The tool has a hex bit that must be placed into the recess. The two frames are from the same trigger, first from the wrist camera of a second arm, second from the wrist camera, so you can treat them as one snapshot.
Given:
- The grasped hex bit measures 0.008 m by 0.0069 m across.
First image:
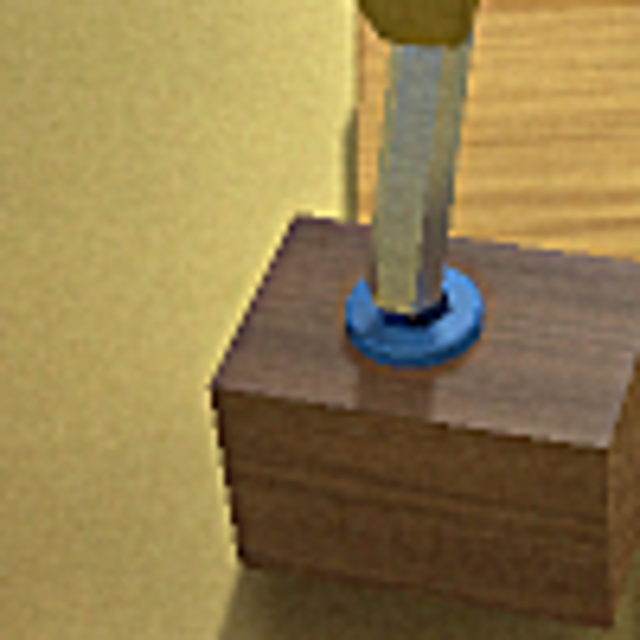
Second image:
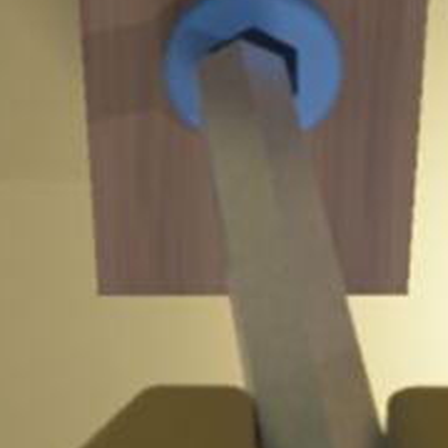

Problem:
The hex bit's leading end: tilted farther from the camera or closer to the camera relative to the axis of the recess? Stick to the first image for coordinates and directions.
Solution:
closer
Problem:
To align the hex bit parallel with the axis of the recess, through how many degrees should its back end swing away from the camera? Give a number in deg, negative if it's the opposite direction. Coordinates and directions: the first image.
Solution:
-5
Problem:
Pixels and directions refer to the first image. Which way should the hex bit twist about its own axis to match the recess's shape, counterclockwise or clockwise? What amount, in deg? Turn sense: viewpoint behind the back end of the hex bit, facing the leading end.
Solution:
0°
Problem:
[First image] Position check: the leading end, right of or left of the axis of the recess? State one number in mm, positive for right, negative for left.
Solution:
-1
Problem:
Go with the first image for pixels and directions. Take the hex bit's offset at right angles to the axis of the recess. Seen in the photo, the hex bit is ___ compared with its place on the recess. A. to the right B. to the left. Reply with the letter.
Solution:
B
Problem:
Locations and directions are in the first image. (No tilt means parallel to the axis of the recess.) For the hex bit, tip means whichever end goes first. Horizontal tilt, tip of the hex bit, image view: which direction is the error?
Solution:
Left
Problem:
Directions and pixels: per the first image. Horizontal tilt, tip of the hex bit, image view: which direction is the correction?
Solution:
Right
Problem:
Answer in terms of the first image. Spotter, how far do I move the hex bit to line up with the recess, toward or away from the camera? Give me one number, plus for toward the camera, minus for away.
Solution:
-1 mm
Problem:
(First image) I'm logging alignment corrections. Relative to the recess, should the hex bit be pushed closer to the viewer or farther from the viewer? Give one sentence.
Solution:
It should be pushed farther from the viewer.
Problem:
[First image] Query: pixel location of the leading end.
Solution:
(403, 296)
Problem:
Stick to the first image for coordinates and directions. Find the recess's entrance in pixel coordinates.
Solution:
(413, 305)
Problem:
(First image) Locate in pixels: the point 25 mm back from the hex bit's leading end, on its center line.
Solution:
(426, 86)
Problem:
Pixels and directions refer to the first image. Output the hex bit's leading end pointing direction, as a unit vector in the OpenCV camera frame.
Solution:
[-0.16, 0.84, 0.52]
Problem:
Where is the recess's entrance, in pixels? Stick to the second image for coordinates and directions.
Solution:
(253, 73)
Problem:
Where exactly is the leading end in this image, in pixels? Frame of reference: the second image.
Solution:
(238, 78)
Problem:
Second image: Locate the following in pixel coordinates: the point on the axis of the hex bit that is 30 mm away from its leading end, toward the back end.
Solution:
(297, 347)
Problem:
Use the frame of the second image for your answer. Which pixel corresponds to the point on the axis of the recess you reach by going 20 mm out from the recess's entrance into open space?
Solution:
(253, 206)
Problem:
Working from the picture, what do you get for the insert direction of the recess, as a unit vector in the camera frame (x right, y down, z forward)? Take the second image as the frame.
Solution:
[0.00, -0.50, 0.87]
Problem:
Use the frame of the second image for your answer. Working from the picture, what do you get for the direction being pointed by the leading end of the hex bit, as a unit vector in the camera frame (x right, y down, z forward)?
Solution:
[-0.13, -0.60, 0.79]
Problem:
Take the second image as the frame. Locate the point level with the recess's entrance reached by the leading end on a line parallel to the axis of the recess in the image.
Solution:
(238, 66)
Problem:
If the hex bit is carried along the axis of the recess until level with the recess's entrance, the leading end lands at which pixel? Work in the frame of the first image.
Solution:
(404, 311)
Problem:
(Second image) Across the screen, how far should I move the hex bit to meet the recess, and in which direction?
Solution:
1 mm to the right
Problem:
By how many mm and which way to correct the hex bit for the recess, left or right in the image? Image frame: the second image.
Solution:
1 mm right
